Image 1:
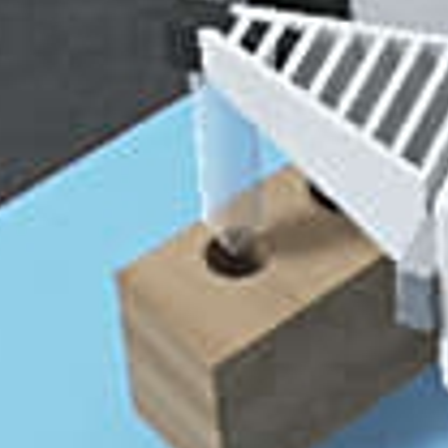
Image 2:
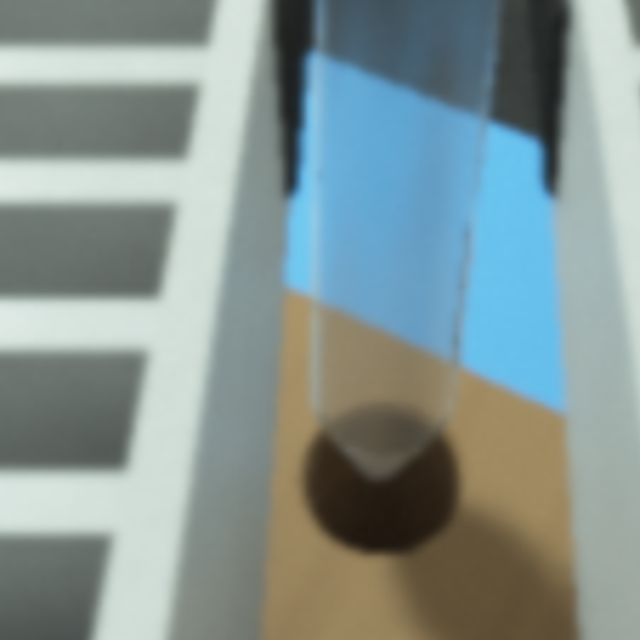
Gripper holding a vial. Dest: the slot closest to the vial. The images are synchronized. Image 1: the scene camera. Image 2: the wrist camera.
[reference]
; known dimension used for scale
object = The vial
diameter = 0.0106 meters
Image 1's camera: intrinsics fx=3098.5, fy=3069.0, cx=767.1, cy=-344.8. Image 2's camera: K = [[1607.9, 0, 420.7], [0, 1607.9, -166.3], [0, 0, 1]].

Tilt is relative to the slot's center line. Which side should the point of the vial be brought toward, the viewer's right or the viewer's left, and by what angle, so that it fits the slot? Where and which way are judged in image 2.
The viewer's right, 3°
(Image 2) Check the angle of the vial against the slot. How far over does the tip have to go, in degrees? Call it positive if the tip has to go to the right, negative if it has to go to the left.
+3°
